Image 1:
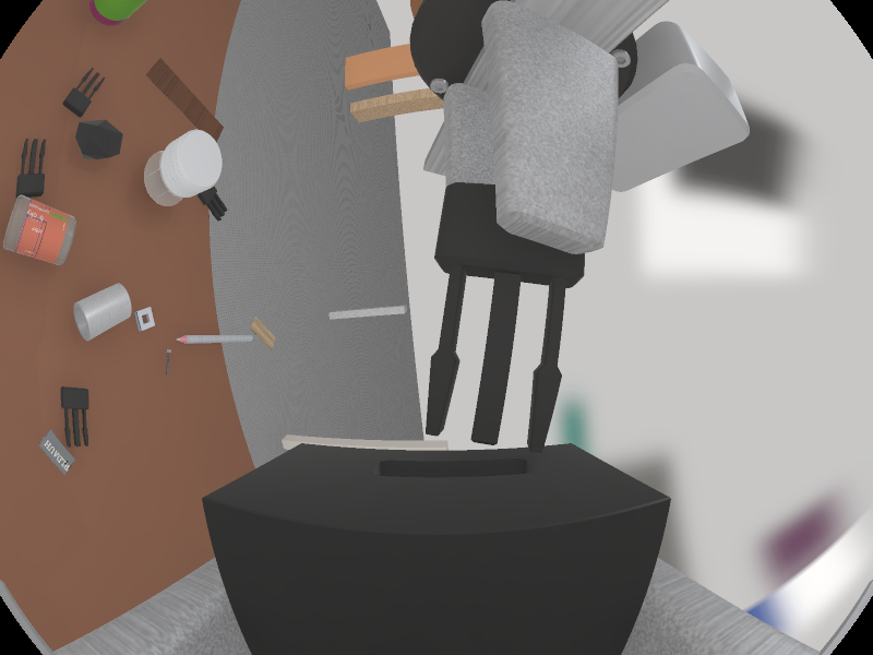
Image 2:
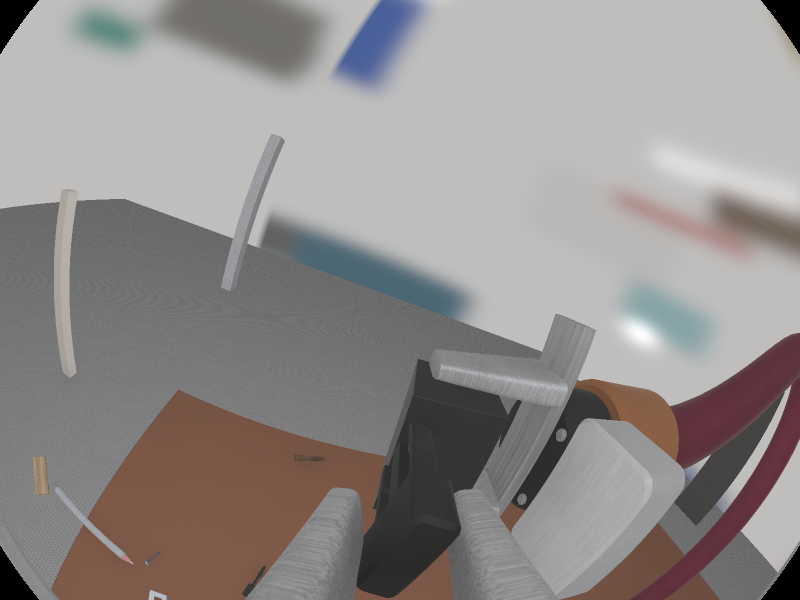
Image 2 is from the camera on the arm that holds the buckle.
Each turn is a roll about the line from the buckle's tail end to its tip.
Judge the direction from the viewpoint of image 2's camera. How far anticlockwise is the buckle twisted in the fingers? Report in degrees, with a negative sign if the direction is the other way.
-27.0
